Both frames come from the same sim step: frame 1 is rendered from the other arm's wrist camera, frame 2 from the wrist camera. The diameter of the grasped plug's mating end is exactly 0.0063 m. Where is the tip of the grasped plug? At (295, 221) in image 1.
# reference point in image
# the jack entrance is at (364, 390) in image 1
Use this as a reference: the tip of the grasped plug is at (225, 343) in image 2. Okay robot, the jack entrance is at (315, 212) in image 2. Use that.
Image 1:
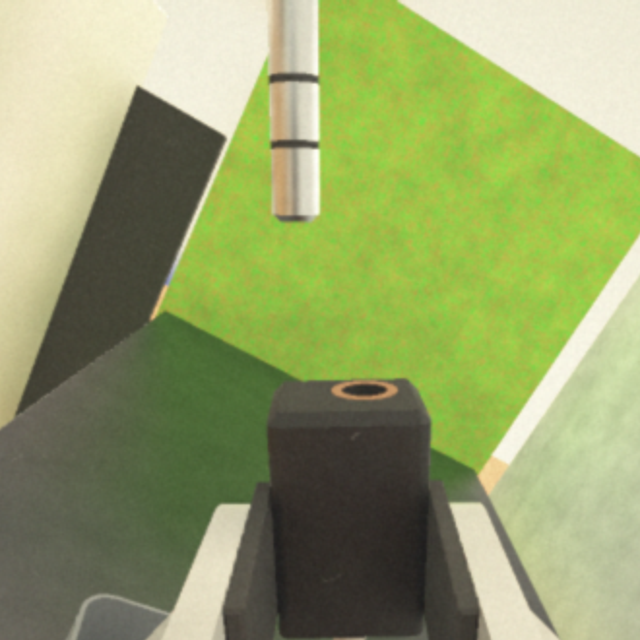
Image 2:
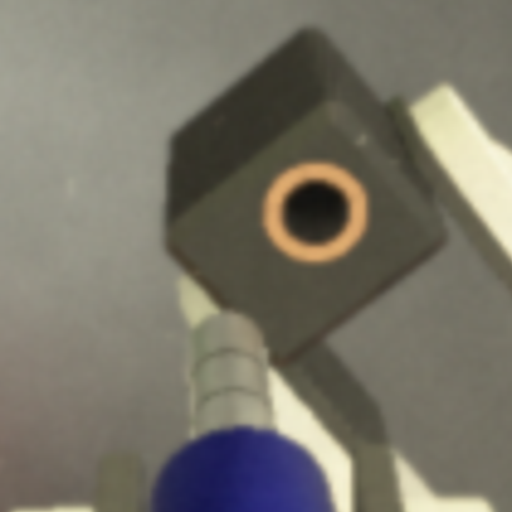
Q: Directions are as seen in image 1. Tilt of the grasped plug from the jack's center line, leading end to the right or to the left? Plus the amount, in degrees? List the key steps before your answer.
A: Leading end at (295, 221)
20 mm back along its center line: (293, 53)
If it were straight, that would be at (289, 53)
The difference has a component of 3.8 px to the right
At about 7.89 px/mm, that's 3.8 / 7.89 = 0.5 mm
Its rear end leans asin(0.5 / 20) = 1° that way, so its leading end points to the left
Answer: Left, 1°
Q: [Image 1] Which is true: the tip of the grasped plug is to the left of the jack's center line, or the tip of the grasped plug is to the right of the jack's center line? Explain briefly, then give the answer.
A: Leading end at (295, 221), jack at (364, 390)
Gap along the axis ≈ 23.5 mm
Pushed straight in, it lands at (302, 386)
Its miss has a component of 62.3 px to the left
Scale that way ≈ 6.67 px/mm
Offset = 62.3 / 6.67 = 9.3 mm
Answer: Left
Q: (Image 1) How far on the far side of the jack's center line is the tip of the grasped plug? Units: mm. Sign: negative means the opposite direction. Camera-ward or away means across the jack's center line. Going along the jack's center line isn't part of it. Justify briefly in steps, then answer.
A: Image 1: leading end at (295, 221), jack at (364, 390)
Image 2: leading end at (225, 343), jack at (315, 212)
Let g be the gap along the axis, d the offset away from image 1's camera, and s the offset to the right in image 1
s ≈ -9.3 mm
In image 1 it looks 23.2 mm out along the axis: 0.96 g + 0.28 d + 0.01 s = 23.2
In image 2 it looks 9.2 mm out along the axis: 0.32 g - 0.84 d - 0.43 s = 9.2
Solving: g = 23.5 mm, d = 2.7 mm
Answer: +2.7
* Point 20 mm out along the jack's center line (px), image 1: (364, 248)
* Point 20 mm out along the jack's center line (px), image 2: (330, 285)
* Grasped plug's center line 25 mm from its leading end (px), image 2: (238, 476)
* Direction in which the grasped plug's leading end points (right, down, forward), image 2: [-0.04, -0.39, 0.92]
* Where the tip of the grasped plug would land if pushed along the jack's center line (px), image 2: (221, 250)
